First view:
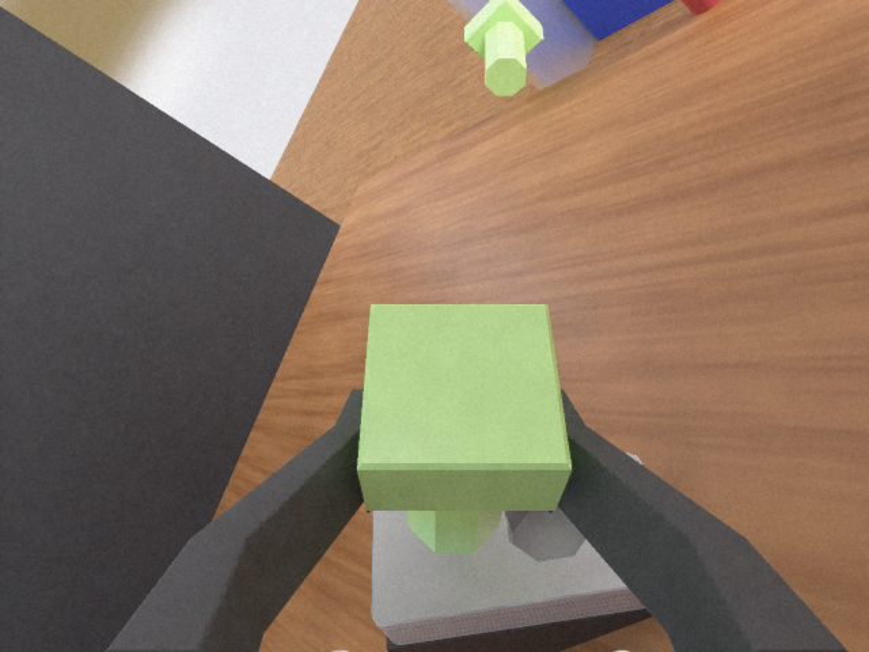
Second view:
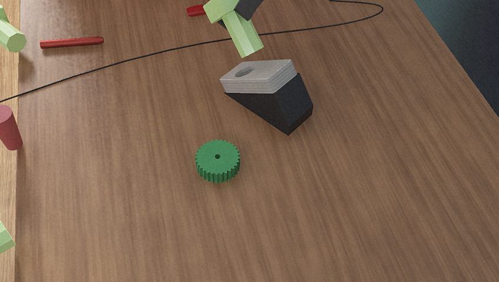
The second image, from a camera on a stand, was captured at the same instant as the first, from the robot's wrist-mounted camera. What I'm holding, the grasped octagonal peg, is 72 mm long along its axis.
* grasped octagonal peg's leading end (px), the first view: (453, 507)
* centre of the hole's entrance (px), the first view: (547, 518)
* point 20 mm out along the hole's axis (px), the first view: (540, 487)
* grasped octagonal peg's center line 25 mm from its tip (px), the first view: (455, 472)
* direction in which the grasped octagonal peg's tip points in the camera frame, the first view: [0.00, 0.61, 0.79]
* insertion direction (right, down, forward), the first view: [0.24, 0.68, 0.70]
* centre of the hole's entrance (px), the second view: (245, 71)
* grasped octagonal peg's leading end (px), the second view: (252, 52)
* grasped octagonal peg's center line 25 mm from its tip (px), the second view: (243, 32)
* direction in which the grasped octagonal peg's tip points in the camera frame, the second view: [0.45, 0.88, 0.15]
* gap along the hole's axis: 22 mm
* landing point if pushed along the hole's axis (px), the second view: (260, 69)
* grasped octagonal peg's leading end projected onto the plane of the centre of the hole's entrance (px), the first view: (468, 540)
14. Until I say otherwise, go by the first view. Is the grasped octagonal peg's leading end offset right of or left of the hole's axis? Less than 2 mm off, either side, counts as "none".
left
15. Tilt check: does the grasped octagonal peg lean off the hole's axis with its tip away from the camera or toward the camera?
away
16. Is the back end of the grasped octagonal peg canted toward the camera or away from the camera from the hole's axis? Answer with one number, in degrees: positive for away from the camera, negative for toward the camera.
-10
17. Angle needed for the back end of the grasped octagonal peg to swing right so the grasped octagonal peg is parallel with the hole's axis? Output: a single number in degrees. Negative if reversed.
-12
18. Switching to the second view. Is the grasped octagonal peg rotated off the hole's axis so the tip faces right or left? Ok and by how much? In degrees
right, 1°
